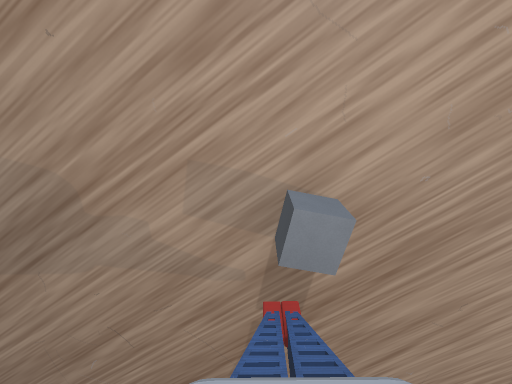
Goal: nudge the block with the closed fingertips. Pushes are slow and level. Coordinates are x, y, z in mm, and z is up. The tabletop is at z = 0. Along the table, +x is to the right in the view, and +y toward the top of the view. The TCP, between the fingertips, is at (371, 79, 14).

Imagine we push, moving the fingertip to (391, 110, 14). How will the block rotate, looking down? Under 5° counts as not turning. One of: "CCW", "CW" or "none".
CCW
